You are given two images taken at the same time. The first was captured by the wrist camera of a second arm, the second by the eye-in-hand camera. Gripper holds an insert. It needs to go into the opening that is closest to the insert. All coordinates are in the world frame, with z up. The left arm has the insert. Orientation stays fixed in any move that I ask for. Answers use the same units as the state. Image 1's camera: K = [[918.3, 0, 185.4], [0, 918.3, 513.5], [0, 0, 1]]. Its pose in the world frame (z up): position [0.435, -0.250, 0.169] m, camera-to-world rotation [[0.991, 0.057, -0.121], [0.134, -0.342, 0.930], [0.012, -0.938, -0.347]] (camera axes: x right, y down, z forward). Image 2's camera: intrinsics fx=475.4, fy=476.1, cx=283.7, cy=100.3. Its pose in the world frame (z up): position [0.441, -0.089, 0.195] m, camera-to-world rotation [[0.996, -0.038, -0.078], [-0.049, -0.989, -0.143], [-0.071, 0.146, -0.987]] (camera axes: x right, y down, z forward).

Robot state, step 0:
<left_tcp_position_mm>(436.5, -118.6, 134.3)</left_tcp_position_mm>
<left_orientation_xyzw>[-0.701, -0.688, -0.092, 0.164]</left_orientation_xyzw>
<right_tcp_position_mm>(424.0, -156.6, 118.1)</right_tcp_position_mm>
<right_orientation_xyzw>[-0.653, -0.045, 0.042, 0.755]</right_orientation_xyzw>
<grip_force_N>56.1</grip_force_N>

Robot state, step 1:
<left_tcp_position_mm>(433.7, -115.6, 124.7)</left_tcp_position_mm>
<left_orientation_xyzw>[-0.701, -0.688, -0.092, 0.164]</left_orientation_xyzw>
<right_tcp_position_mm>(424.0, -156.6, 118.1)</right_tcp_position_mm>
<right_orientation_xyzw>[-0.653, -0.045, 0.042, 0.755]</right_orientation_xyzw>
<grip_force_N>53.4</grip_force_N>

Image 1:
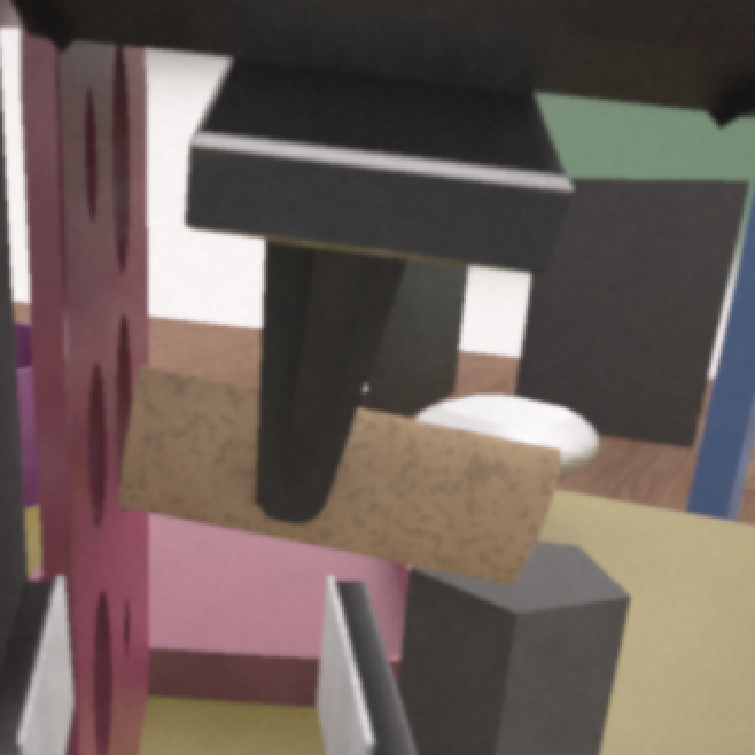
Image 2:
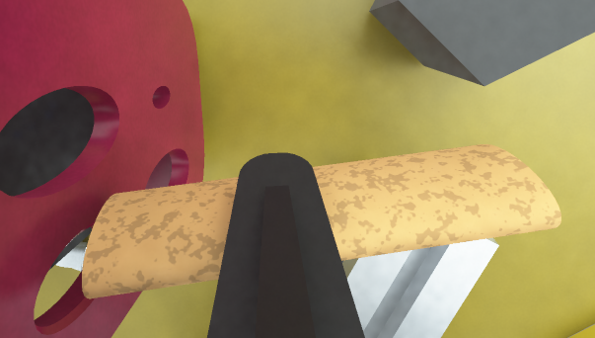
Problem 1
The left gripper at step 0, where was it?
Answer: (436.5, -118.6, 134.3)
